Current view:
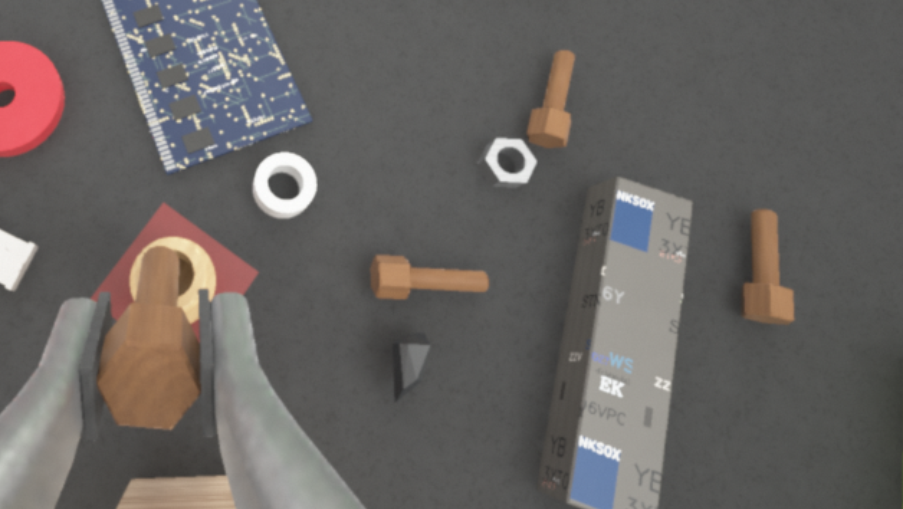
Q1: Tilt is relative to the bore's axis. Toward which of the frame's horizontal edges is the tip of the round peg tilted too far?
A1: Toward the top edge

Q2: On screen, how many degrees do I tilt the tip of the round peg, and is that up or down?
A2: 32°, down

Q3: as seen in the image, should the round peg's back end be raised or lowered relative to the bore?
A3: it should be raised.

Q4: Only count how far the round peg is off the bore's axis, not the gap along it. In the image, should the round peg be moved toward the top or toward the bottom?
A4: Bottom

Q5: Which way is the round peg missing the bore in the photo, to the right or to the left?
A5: It's missing it to the left.

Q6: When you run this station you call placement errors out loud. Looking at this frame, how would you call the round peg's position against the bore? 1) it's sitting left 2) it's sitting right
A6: 1

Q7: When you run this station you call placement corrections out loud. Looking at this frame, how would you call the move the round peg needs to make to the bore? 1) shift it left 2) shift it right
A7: 2
